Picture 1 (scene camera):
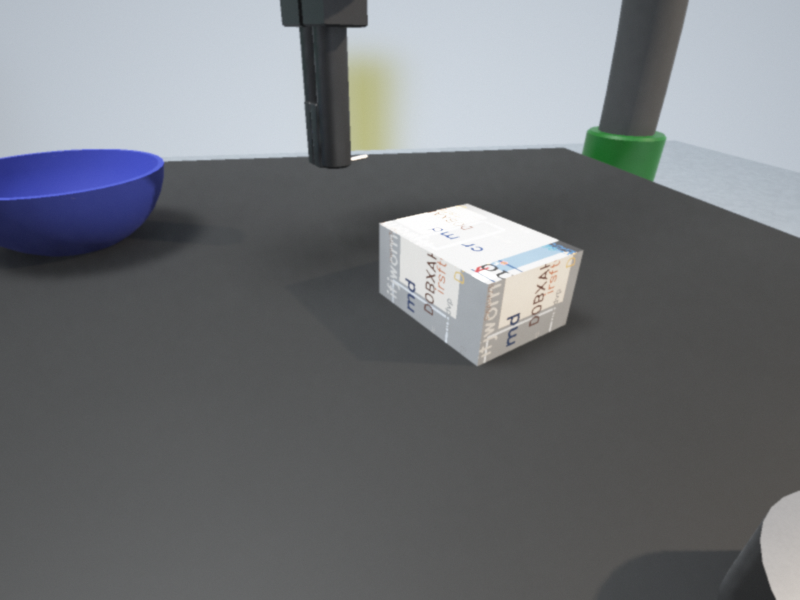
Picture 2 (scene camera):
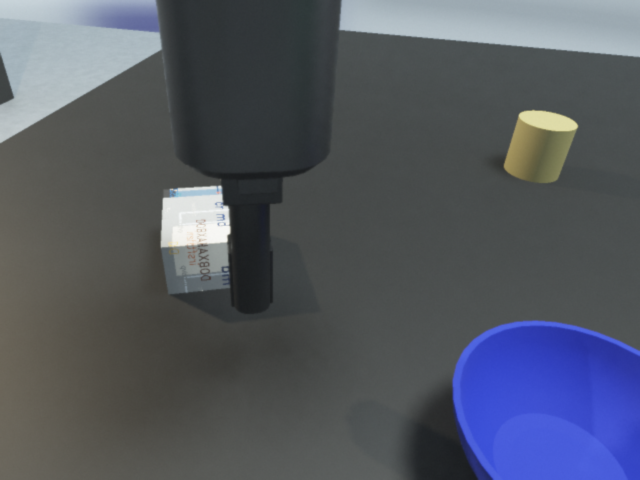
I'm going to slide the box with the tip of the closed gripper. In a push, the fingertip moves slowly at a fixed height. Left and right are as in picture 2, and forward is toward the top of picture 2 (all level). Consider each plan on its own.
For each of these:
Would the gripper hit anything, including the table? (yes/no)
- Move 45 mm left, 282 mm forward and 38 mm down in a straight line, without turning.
yes
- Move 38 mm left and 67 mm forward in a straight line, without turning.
no
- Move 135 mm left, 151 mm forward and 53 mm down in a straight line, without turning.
yes
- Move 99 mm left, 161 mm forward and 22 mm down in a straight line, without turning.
yes
